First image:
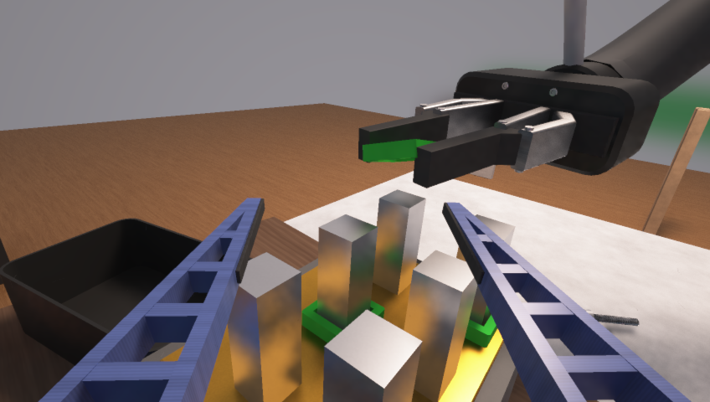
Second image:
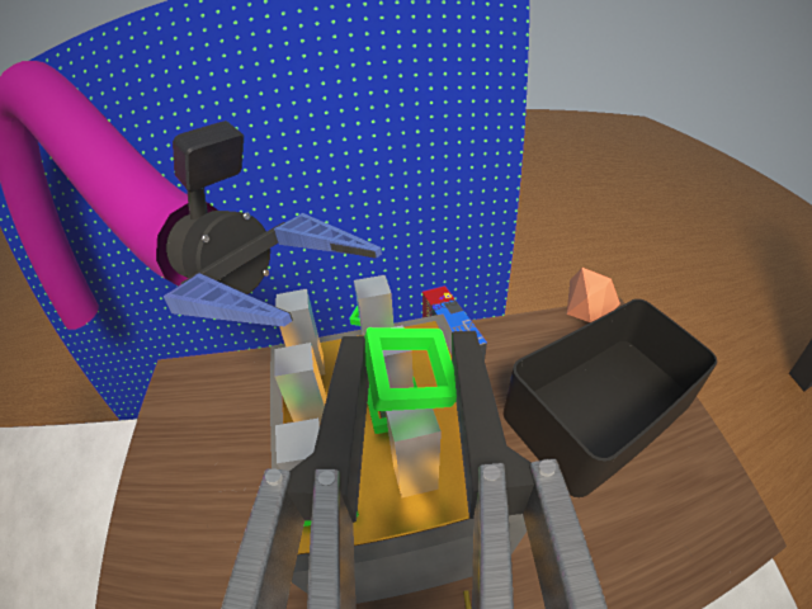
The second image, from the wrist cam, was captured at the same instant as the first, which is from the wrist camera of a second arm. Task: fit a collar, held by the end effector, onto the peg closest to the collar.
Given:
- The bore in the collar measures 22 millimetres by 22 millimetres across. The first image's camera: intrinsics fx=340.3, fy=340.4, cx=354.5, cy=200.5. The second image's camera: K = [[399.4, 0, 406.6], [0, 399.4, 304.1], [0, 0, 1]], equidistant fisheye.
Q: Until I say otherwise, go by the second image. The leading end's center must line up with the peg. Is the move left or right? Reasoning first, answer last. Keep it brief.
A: Leading end at (406, 373), peg at (412, 418)
Gap along the axis ≈ 23.0 mm
Pushed straight on, it lands at (409, 409)
Its miss has a component of 2.3 px left
Scale that way ≈ 2.39 px/mm
Offset = 2.3 / 2.39 = 1.0 mm
=> Right
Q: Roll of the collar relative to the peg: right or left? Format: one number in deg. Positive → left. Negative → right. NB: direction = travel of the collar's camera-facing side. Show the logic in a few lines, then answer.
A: Across its leading end, its midline runs from (367, 374) to (443, 372)
Matched to the peg, that would run from (367, 375) to (443, 372)
So it's rolled about 1° left
=> 1
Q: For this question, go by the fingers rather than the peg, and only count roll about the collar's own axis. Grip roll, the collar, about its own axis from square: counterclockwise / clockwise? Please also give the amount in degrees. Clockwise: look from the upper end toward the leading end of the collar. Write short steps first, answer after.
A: Across its leading end, its midline runs from (367, 374) to (443, 372)
Square in the fingers, that would run from (367, 367) to (445, 379)
So it's rolled about 11° counterclockwise
=> Counterclockwise, 11 deg
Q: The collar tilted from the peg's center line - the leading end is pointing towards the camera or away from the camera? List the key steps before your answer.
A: Leading end at (406, 373)
10 mm back along its center line: (414, 359)
If it were straight, that would be at (405, 355)
The difference has a component of 2.8 px towards the camera
At about 1.99 px/mm, that's 2.8 / 1.99 = 1.4 mm
Its upper end leans asin(1.4 / 10) = 8° that way, so its leading end points away from the camera
=> Away
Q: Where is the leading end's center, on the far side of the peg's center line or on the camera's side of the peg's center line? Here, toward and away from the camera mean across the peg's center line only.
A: Far side
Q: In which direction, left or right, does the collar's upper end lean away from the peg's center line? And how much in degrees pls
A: Right, 18 deg
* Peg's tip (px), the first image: (402, 198)
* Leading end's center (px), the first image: (403, 160)
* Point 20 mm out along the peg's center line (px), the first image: (407, 163)
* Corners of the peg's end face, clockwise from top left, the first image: (379, 198), (397, 189), (426, 198), (409, 208)
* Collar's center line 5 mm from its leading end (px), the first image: (403, 150)
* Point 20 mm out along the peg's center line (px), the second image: (410, 387)
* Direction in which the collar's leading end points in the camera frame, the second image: [-0.28, 0.66, 0.69]
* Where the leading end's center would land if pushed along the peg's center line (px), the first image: (398, 200)
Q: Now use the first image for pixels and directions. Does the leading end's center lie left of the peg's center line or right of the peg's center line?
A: Left
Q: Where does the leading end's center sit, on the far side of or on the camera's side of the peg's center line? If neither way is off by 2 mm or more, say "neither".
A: Camera's side
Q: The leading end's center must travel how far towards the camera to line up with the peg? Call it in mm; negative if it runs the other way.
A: -4.1
